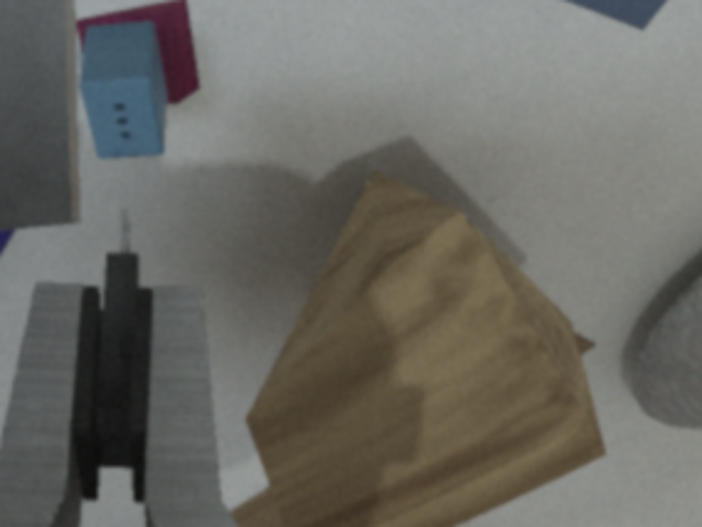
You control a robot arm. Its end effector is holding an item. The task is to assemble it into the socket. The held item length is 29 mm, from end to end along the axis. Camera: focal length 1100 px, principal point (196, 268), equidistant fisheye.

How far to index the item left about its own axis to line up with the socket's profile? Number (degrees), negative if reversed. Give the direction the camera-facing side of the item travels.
8

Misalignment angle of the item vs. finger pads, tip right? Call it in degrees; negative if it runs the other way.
-1

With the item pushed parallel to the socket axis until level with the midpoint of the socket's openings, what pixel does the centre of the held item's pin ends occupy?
(133, 124)

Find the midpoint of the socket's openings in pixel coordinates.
(122, 122)

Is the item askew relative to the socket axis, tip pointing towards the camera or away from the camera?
towards

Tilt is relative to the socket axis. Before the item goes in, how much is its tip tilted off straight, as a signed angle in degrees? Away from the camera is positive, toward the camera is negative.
-2°

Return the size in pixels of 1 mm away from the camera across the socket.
5.6

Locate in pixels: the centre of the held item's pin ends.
(126, 225)

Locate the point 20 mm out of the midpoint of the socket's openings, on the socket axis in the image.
(113, 246)

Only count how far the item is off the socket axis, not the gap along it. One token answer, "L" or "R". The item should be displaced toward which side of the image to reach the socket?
L

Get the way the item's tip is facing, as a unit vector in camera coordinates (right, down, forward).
[0.00, -0.82, 0.57]

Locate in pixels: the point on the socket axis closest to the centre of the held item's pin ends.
(114, 223)

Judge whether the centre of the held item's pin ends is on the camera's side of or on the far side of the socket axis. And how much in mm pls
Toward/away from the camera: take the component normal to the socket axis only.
0.2 mm to the far side

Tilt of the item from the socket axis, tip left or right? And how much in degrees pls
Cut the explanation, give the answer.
1 deg left

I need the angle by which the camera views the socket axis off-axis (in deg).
45

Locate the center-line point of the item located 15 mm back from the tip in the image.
(120, 335)
